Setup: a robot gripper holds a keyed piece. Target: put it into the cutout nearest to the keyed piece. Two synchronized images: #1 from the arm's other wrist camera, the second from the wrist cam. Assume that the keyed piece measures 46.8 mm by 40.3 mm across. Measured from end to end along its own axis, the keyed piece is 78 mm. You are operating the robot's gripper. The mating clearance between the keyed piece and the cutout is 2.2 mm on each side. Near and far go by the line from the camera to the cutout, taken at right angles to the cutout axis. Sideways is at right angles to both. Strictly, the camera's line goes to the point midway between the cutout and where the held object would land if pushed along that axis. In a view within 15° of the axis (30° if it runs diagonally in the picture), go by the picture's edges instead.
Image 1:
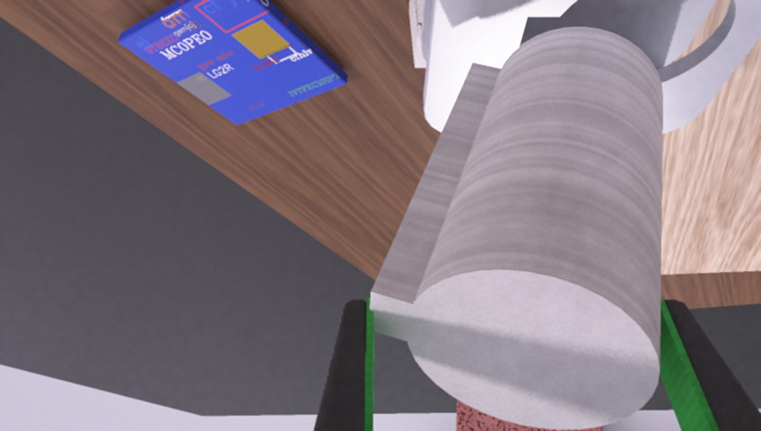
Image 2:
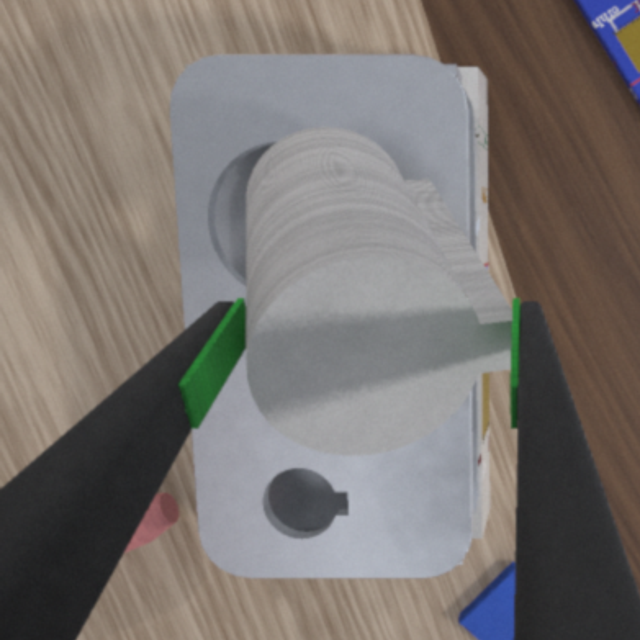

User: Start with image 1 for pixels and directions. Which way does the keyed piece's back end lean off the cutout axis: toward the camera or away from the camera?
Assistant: toward

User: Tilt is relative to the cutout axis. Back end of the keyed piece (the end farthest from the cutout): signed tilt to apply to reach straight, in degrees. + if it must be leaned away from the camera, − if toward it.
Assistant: 26.0°

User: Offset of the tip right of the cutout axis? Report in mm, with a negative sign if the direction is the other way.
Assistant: -17.1

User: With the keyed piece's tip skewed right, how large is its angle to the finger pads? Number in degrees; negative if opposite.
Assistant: 18.3

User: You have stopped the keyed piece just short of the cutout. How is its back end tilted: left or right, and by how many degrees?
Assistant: Left, 8.7°

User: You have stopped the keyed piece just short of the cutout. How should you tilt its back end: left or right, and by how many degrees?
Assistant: Right, 8.7°
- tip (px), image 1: (574, 103)
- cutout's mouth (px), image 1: (636, 38)
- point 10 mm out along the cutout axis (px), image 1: (643, 69)
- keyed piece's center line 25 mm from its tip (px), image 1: (562, 163)
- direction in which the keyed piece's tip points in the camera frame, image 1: [0.31, -0.65, 0.69]
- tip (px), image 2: (328, 203)
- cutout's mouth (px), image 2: (286, 221)
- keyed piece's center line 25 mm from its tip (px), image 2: (338, 241)
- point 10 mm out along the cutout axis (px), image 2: (275, 223)
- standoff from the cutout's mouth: 16.1 mm
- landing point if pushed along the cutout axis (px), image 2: (343, 202)
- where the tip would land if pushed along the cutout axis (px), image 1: (565, 52)

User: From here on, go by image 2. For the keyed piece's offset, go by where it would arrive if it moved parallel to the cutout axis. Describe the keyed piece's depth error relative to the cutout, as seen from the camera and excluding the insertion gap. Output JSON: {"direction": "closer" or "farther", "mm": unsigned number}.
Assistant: {"direction": "closer", "mm": 16.7}

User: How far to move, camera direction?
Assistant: 16.7 mm away from the camera.
